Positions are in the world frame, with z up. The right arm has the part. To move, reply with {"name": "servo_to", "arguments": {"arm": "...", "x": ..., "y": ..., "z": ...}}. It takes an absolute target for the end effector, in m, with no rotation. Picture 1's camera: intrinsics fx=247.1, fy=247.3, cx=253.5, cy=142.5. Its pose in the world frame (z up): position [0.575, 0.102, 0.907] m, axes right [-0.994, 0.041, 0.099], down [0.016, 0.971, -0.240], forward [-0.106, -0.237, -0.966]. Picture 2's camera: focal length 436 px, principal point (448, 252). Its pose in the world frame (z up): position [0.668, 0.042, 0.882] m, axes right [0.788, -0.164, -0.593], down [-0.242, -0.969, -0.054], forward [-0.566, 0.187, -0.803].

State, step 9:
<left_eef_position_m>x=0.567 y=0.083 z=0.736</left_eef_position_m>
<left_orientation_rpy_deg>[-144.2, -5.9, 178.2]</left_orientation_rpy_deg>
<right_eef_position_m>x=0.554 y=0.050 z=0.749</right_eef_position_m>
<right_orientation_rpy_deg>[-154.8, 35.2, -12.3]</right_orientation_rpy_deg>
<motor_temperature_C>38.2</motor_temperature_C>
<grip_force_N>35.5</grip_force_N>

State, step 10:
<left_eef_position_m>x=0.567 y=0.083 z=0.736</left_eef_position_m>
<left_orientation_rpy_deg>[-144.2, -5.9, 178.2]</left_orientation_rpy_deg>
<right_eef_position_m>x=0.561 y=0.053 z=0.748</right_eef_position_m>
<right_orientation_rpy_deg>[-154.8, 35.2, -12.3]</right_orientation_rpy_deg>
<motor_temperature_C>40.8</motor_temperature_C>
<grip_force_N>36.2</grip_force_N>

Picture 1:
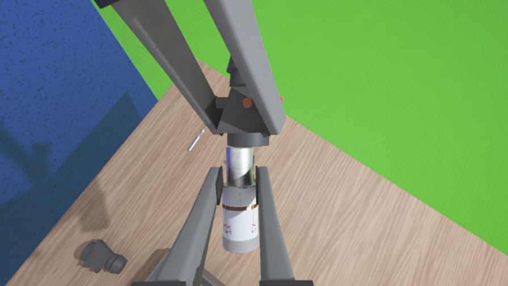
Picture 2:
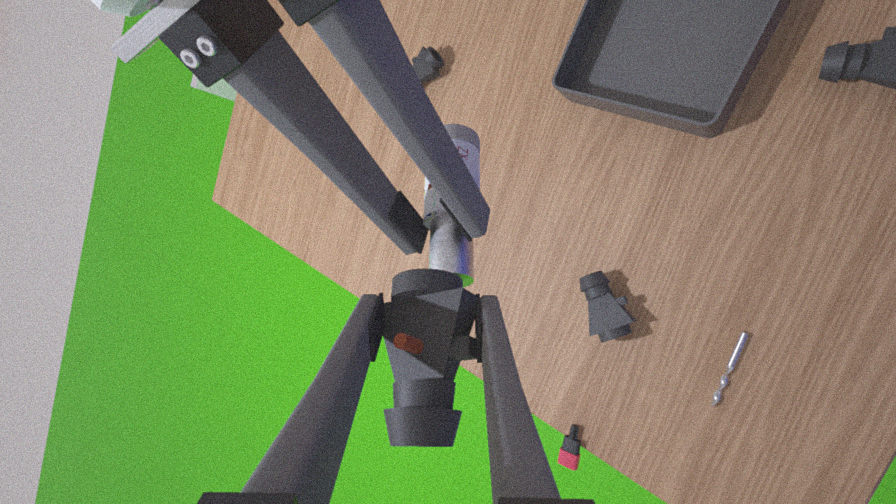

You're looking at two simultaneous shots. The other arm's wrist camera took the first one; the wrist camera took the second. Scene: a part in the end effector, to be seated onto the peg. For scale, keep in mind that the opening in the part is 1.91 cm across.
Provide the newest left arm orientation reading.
[-144.2, -5.9, 178.2]
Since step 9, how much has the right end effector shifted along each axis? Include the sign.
x=0.007 y=0.003 z=-0.001
